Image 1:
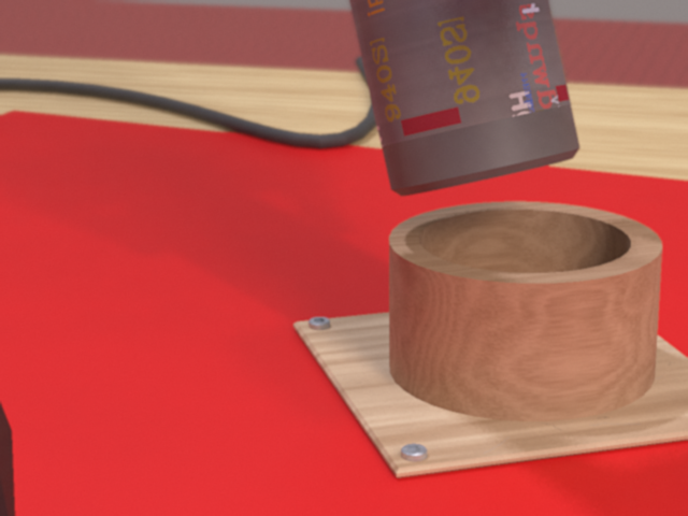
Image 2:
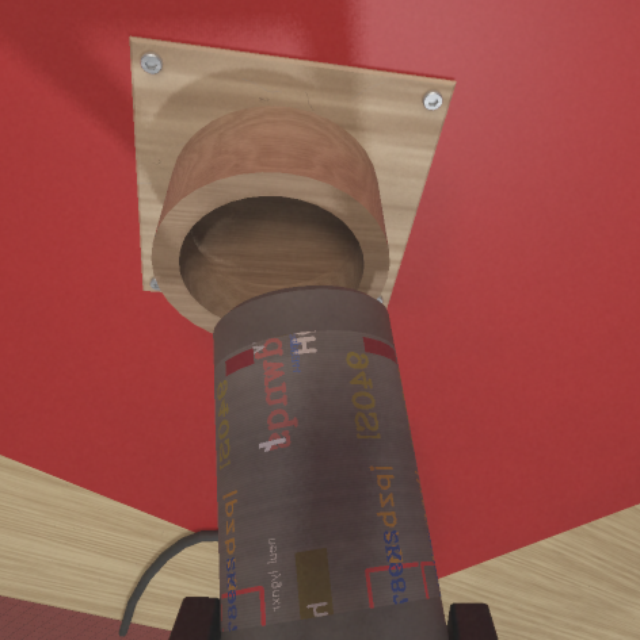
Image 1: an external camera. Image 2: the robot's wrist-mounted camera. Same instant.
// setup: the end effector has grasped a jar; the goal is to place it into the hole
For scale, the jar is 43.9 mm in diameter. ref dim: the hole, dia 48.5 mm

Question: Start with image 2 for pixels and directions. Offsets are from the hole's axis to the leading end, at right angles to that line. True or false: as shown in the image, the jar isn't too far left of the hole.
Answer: True
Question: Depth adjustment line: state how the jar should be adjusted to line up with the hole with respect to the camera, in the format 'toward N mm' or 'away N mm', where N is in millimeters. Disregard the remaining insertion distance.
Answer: toward 4.4 mm
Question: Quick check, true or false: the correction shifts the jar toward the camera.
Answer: True
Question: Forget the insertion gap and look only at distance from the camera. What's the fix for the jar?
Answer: Move it toward the camera.
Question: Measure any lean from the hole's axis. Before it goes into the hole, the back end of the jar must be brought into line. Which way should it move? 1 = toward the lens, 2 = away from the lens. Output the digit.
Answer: 1
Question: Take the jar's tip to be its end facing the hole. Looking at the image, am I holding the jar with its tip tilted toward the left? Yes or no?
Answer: Yes
